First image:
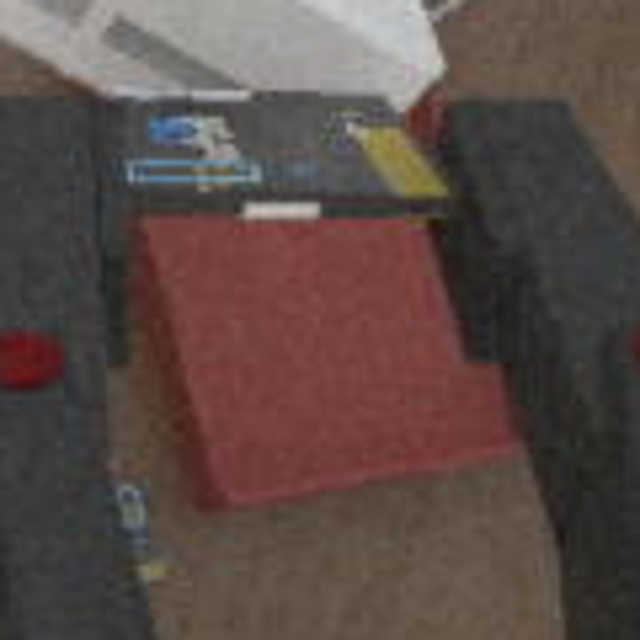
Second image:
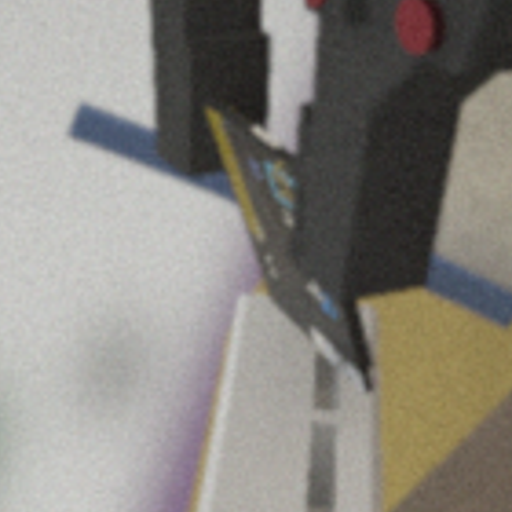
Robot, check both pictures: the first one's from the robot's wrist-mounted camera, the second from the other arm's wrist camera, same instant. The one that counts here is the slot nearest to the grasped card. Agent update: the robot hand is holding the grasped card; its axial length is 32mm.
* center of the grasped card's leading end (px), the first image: (249, 101)
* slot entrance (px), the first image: (223, 92)
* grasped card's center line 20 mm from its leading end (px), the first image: (275, 159)
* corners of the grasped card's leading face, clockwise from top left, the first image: (115, 87), (381, 92), (380, 115), (114, 110)
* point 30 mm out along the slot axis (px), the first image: (262, 316)
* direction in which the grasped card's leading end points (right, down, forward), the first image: [0.03, -0.23, 0.97]
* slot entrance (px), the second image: (328, 356)
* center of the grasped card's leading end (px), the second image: (322, 341)
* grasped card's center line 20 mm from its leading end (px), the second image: (285, 219)
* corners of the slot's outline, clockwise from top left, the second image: (318, 308), (341, 310), (339, 412), (312, 409)
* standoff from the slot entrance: 1 mm
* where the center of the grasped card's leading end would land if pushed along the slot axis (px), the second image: (321, 347)
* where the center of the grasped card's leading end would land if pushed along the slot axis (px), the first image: (248, 96)
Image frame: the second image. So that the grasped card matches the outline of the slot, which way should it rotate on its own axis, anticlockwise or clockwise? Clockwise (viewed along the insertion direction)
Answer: clockwise
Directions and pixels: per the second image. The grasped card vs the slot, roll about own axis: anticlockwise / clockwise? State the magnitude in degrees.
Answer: anticlockwise, 32.4 degrees
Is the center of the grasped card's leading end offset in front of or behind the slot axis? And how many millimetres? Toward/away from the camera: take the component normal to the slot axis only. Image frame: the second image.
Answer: behind, 2 mm
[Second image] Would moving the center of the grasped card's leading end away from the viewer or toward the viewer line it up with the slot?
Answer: toward
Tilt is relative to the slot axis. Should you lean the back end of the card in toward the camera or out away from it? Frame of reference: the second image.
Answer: away
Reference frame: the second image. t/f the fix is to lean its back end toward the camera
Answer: false
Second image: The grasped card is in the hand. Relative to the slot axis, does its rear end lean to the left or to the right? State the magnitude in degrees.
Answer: left, 16.3 degrees
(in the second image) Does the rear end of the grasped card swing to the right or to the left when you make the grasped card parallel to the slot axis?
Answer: right
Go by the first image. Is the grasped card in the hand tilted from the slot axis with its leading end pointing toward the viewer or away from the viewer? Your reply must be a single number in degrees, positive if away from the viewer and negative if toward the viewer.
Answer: 21.0
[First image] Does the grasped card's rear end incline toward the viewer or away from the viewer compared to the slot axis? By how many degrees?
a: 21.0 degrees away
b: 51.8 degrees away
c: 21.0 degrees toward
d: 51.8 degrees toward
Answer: c
